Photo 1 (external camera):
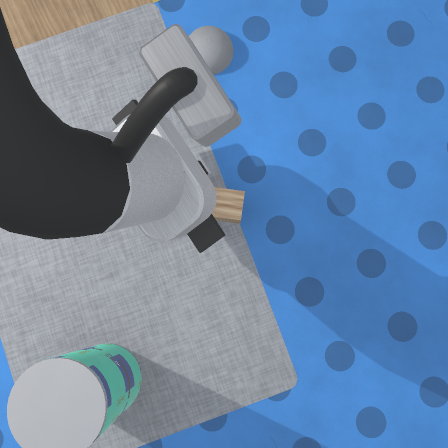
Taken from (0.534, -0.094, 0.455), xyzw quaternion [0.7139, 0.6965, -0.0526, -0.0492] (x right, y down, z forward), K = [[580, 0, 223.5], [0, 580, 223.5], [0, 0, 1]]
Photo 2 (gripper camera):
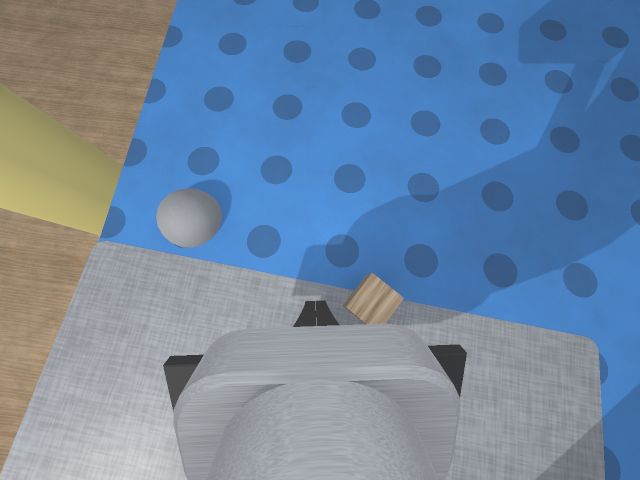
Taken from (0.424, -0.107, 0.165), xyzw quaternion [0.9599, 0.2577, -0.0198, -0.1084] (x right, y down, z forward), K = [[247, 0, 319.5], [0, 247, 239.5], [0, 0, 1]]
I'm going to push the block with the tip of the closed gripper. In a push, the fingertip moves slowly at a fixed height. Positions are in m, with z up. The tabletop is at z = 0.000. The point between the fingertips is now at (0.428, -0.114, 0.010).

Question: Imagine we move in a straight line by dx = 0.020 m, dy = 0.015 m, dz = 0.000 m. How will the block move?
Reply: It slides along with almost no turn.
